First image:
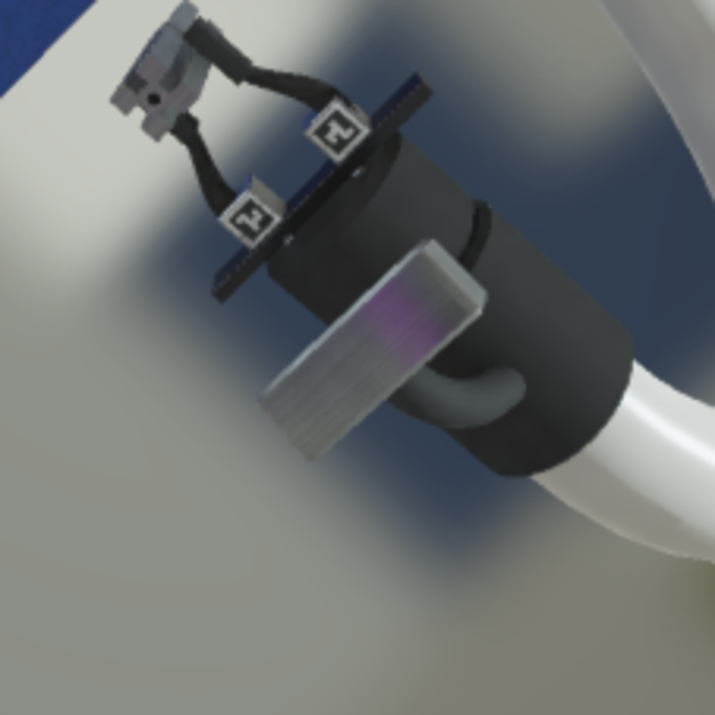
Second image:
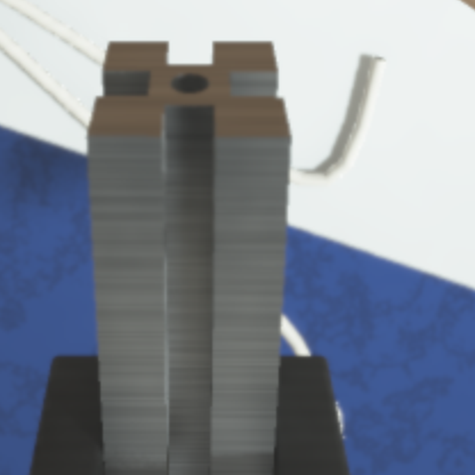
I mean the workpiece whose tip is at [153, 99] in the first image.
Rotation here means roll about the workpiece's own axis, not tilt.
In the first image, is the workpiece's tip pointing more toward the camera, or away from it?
Toward

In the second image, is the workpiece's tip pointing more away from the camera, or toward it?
Toward
